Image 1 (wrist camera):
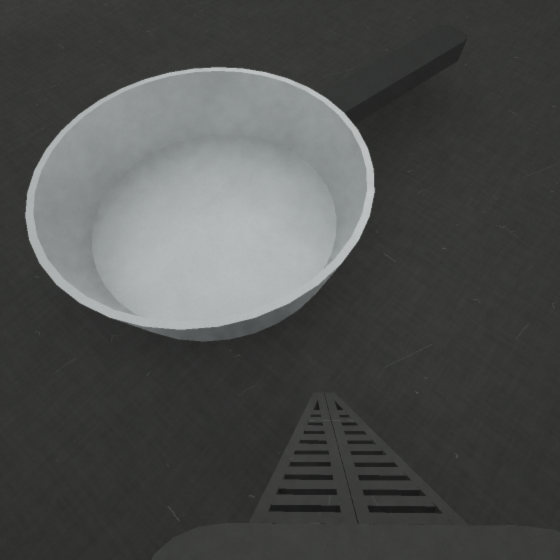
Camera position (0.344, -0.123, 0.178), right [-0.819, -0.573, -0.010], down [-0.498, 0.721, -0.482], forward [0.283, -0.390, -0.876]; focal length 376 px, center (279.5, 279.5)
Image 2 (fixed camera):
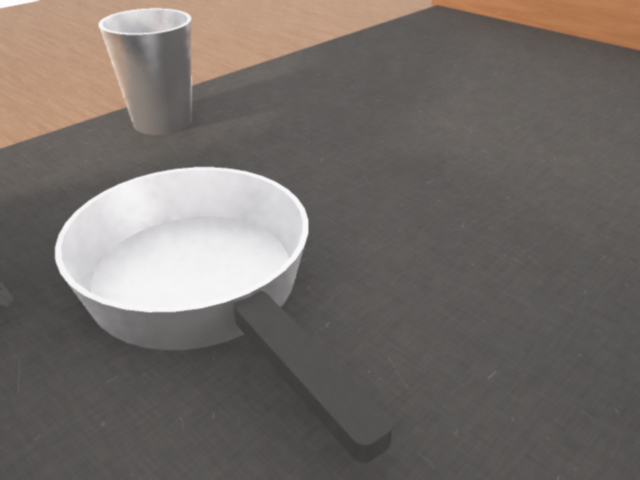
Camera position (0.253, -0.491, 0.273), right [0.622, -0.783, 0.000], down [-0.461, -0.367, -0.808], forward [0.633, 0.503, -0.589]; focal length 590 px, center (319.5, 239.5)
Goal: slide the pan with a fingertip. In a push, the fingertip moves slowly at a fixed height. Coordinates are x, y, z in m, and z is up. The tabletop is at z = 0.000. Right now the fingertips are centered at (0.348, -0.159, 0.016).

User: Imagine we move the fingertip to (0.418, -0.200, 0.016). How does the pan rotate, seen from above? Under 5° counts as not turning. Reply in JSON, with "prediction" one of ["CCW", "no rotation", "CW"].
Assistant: {"prediction": "no rotation"}

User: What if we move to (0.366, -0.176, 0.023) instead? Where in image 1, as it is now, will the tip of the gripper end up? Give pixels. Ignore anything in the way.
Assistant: (311, 339)

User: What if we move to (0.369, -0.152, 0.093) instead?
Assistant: (266, 311)

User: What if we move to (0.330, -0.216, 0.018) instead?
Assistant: (424, 317)
